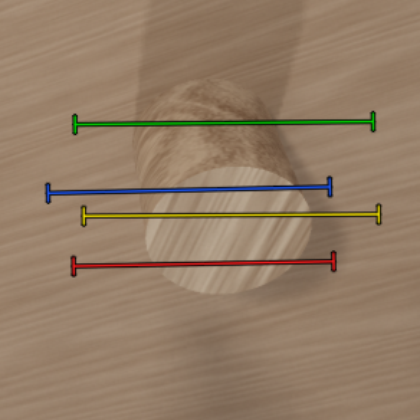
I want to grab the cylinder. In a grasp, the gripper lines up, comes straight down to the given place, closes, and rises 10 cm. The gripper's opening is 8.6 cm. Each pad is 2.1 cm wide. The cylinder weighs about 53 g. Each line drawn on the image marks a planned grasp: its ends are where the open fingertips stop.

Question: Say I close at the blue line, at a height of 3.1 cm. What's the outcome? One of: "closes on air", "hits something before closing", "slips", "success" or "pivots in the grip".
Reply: success
